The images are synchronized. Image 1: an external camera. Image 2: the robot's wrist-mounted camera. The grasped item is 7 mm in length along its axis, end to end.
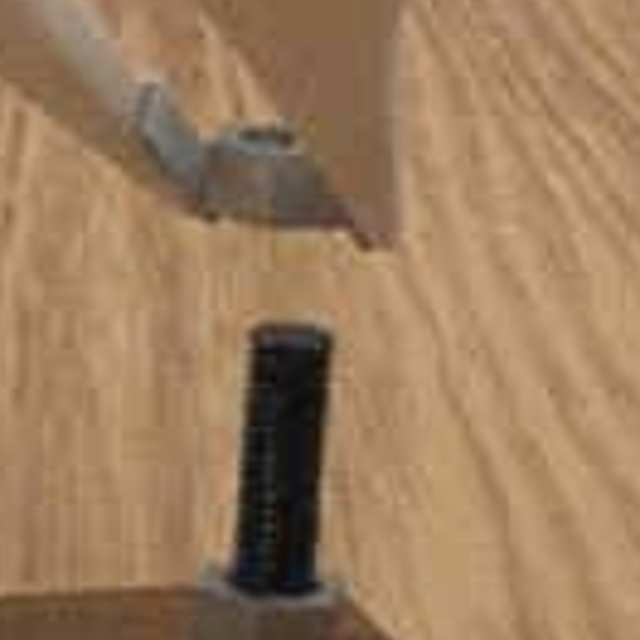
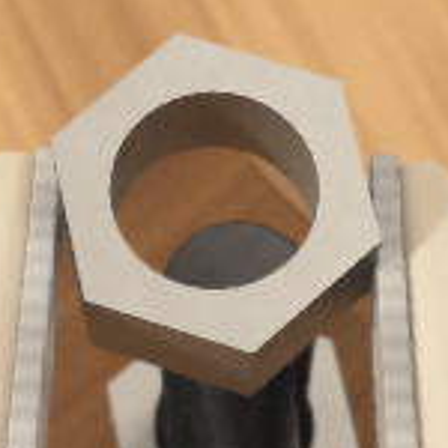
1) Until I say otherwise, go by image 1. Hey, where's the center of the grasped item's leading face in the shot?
x=283, y=213
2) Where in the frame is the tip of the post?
x=292, y=332
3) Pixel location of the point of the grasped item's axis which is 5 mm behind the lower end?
x=288, y=158
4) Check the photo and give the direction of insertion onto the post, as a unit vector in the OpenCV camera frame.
[-0.07, 0.97, 0.25]
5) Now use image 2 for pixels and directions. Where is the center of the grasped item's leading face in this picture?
x=213, y=240
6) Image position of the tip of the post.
x=239, y=294
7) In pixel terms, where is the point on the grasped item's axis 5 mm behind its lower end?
x=213, y=203
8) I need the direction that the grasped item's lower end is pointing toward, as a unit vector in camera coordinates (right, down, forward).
[0.06, 0.42, 0.90]
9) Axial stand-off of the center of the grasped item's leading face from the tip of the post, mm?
11.0 mm
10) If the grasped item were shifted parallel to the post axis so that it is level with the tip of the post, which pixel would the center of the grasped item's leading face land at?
x=212, y=314
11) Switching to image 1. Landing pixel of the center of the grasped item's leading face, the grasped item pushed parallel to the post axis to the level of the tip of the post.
x=274, y=332
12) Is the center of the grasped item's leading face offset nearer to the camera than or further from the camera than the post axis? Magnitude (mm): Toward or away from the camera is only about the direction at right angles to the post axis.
0.5 mm nearer
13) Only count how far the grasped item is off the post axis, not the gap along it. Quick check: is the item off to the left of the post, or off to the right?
It's off to the left.
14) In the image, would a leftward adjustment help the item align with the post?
No
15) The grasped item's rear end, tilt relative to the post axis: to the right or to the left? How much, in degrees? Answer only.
0.0 deg
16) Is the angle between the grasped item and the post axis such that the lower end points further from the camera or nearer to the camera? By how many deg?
0.0 deg
